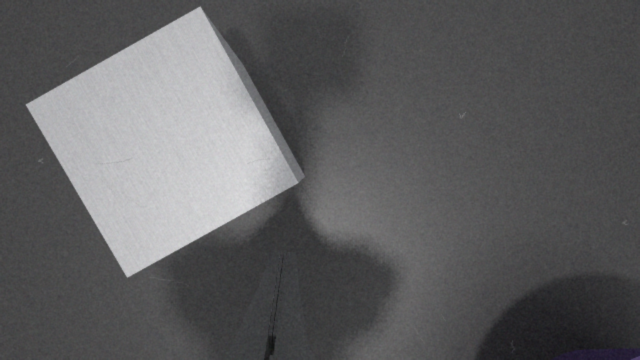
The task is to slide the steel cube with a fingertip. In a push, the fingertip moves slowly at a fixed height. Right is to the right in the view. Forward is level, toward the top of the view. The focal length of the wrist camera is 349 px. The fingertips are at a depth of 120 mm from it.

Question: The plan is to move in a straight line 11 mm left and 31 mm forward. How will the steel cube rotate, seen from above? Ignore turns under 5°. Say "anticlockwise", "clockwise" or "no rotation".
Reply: anticlockwise
